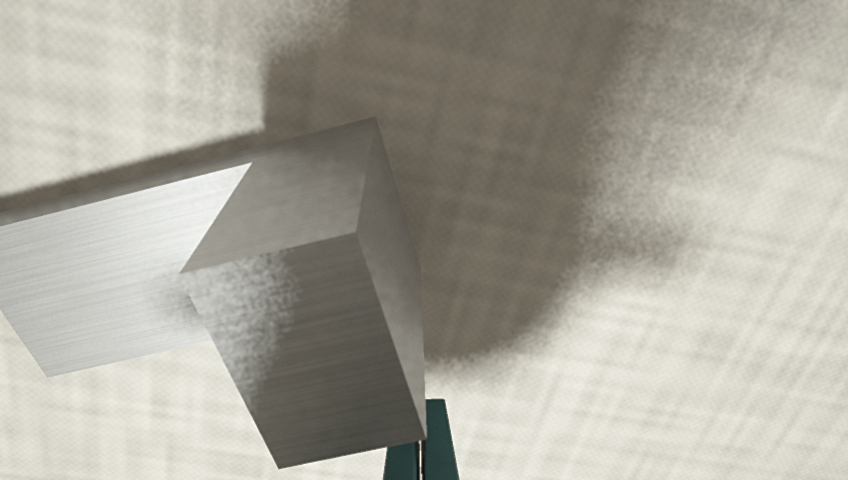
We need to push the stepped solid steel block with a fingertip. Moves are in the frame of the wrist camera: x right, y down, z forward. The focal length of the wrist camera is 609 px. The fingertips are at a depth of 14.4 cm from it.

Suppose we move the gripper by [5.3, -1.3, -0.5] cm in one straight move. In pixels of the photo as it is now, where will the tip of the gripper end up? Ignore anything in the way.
[651, 381]

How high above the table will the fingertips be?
3.3 cm

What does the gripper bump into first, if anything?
Nothing
